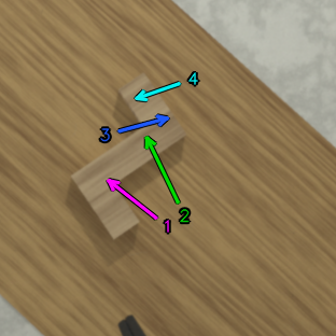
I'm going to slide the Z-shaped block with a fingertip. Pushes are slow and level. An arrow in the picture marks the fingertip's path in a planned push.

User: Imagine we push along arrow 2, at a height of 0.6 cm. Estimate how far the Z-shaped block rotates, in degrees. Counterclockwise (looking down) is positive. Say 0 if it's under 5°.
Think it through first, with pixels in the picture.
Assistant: The push goes from (178, 202) to (147, 138).
In the picture, it goes mostly up.
The center of mass is at (128, 155).
The push's line passes right of the center of mass.
Pushing up, right of the center of mass, turns it counterclockwise.
Answer: 15
